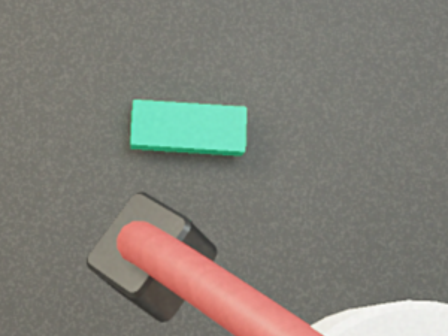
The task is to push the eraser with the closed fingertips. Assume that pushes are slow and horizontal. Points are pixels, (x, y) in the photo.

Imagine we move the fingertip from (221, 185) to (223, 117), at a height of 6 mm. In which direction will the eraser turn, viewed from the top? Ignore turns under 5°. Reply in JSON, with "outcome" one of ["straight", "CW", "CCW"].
{"outcome": "CCW"}

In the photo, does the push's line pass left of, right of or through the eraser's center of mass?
Right of it

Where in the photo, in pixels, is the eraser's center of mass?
(188, 128)

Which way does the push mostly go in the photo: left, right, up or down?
up
